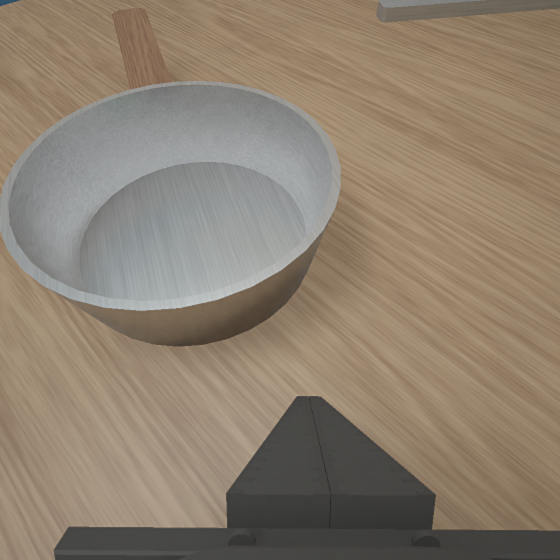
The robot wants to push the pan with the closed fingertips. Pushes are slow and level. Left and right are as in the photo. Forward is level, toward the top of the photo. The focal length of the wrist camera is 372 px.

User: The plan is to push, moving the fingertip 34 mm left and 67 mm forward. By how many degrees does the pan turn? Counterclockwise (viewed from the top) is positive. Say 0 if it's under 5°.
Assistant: 0
